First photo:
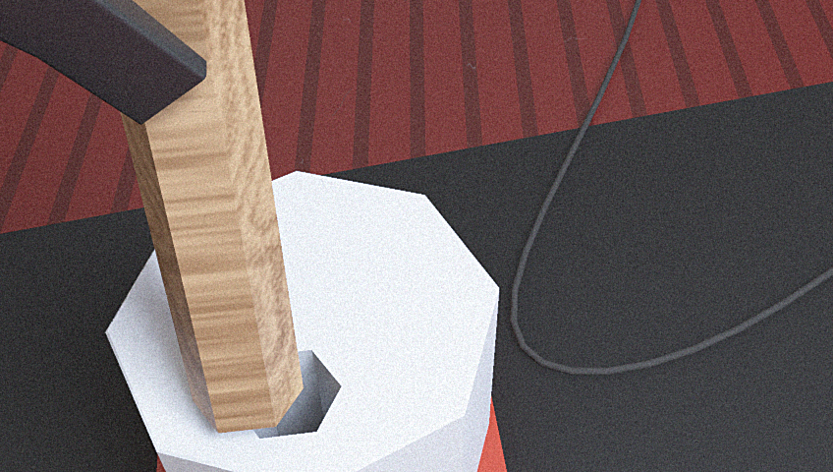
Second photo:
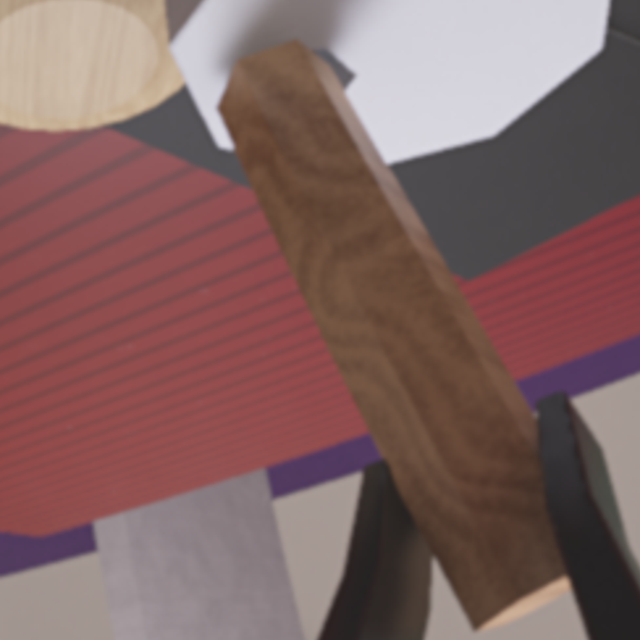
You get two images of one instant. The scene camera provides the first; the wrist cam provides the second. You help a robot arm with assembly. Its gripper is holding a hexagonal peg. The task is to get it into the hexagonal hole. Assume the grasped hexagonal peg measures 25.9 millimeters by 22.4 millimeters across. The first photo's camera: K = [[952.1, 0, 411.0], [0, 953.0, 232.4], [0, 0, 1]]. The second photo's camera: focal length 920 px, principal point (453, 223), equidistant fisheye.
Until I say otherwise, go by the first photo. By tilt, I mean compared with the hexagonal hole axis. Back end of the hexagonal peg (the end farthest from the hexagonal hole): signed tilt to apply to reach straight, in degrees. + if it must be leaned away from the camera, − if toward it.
-13°
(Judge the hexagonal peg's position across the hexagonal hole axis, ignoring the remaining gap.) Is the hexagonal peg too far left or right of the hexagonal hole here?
left
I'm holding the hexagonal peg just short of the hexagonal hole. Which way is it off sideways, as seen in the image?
Left.
